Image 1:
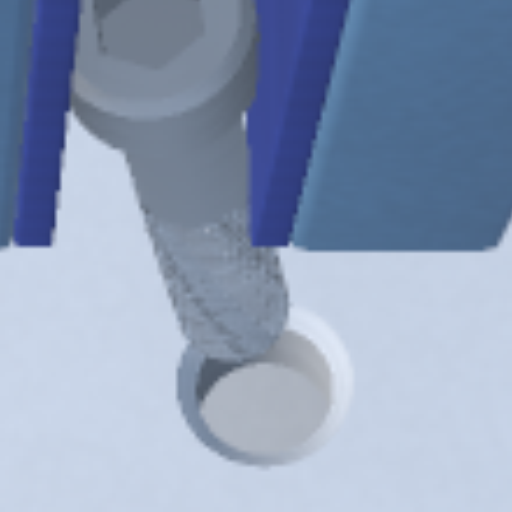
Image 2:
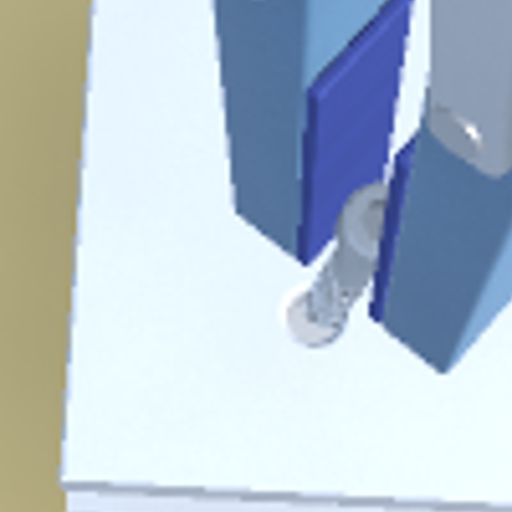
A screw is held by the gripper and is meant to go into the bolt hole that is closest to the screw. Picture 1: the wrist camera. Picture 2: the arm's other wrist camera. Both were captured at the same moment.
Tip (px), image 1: (233, 310)
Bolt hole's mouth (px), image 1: (264, 382)
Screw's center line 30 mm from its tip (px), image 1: (155, 39)
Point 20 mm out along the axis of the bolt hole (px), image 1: (265, 222)
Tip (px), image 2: (324, 306)
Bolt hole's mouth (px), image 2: (313, 314)
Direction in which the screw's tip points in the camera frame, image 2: [-0.14, 0.17, 0.98]
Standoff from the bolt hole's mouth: 0.008 m
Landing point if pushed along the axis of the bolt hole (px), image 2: (318, 326)
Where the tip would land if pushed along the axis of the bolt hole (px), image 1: (234, 367)
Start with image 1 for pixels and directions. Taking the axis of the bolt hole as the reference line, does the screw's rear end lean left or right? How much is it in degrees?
Left, 5°
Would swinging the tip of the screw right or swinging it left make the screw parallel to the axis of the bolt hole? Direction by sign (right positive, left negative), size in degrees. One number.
-5
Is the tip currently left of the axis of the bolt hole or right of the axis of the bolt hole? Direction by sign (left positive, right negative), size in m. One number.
0.001
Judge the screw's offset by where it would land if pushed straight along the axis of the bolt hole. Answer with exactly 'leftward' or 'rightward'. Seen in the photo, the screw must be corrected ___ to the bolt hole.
rightward
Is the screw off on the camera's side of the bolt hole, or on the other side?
the other side
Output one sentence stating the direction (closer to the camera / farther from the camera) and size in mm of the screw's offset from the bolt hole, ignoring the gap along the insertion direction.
The screw is 1 mm farther from the camera.
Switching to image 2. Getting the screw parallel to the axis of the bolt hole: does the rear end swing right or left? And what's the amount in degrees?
Left, 5°
